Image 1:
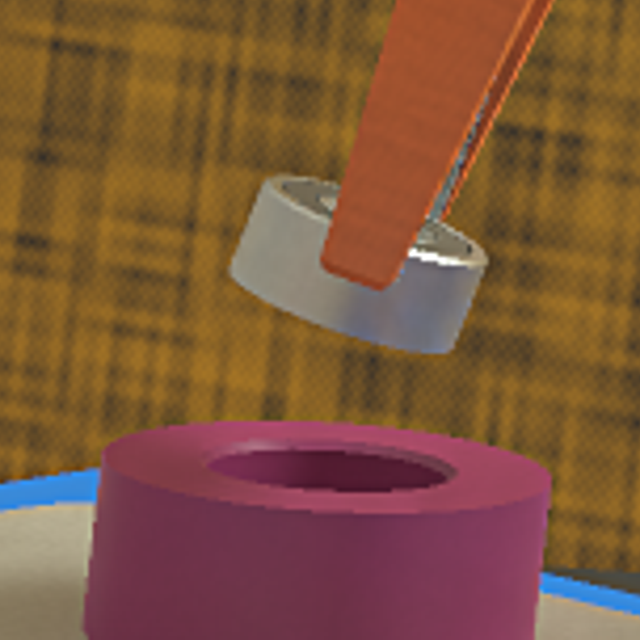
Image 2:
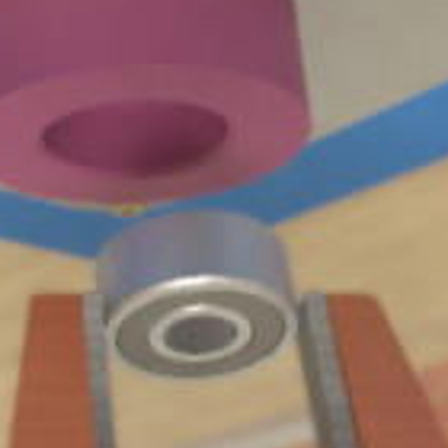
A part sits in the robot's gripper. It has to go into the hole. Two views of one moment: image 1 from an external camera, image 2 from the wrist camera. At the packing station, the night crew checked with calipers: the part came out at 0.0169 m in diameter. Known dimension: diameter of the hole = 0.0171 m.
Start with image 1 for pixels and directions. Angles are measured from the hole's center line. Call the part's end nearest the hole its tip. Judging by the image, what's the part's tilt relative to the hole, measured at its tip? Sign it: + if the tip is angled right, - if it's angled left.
-15°
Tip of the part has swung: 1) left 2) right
1
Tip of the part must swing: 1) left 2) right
2
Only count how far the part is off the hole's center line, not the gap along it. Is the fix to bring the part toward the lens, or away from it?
Away from the lens, 4 mm.
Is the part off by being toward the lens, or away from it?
Toward the lens, 4 mm.
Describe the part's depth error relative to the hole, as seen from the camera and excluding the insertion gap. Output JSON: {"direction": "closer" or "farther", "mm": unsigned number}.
{"direction": "closer", "mm": 4}
